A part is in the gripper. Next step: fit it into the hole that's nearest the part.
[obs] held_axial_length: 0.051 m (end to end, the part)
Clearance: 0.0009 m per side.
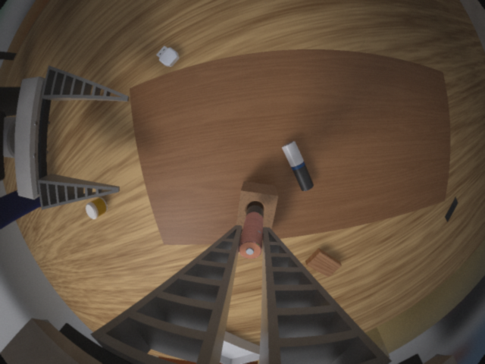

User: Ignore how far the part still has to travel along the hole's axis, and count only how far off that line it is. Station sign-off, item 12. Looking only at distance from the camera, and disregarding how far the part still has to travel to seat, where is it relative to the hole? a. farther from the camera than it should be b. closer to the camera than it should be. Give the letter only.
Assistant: b
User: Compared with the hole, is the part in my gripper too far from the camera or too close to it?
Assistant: It's too close to the camera.
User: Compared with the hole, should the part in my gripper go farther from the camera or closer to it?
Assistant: It should go farther from the camera.
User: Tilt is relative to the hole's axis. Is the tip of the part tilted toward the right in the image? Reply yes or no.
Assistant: yes
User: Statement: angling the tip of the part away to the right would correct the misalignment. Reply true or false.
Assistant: false
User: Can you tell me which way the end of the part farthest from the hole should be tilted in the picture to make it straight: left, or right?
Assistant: Right
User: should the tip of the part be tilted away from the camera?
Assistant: yes
